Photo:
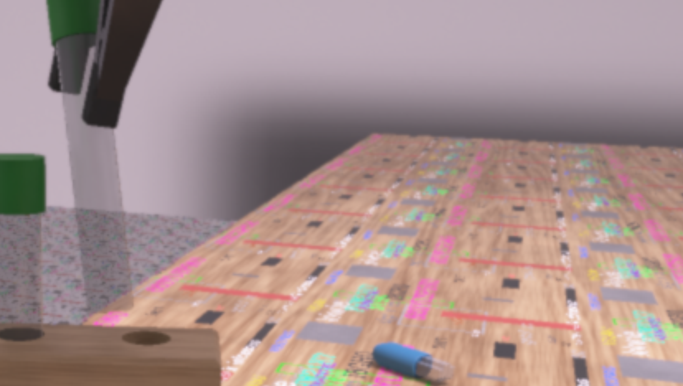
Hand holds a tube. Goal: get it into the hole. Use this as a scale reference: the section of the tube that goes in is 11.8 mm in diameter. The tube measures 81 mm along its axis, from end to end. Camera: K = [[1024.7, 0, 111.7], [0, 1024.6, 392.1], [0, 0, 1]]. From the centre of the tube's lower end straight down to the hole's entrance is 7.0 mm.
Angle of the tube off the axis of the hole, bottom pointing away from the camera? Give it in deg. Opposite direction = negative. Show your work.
If it were straight, the tube would be seen about 75° from end-on
It's seen about 92° from end-on
Its top leans 92 - 75 = 17° away from the camera, so its bottom points towards the camera
Answer: -17

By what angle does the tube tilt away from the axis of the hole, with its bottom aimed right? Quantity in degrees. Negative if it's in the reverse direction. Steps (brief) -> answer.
Bottom at [111, 311]
50 mm back along its center line: [87, 112]
If it were straight, that would be at [113, 107]
The difference has a component of 27.3 px left
At about 4.11 px/mm, that's 27.3 / 4.11 = 6.6 mm
Its top leans asin(6.6 / 50) = 8° that way, so its bottom points right
Answer: 8

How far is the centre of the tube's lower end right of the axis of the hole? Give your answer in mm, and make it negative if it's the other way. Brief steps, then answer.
Bottom at [111, 311], hole at [146, 338]
Gap along the axis ≈ 7.0 mm
Pushed straight in, it lands at [110, 338]
Its miss has a component of 35.4 px left
Scale that way ≈ 3.92 px/mm
Offset = 35.4 / 3.92 = 9.0 mm
Answer: -9.0

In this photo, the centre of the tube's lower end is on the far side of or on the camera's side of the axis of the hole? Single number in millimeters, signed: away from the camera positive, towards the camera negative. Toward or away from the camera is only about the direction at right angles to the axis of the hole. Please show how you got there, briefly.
Bottom at [111, 311], hole at [146, 338]
Gap along the axis ≈ 7.0 mm
Pushed straight in, it lands at [110, 338]
Its miss has a component of 1.1 px towards the camera
Scale that way ≈ 1.13 px/mm
Offset = 1.1 / 1.13 = 1.0 mm
Answer: -1.0
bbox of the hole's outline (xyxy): [121, 331, 170, 345]
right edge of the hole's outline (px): [171, 338]
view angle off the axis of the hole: 73 degrees
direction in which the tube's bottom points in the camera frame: [0.12, 0.99, 0.05]
